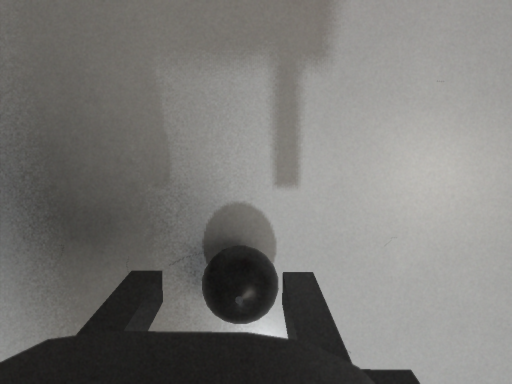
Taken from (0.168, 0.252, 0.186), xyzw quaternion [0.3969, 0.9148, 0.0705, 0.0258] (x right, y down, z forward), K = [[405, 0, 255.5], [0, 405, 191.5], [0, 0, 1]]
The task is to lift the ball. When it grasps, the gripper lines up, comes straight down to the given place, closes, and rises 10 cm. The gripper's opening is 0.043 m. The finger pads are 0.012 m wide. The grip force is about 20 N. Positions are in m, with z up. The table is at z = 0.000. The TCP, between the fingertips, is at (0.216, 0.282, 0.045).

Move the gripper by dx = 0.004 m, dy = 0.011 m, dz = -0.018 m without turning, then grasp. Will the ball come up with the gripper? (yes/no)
no
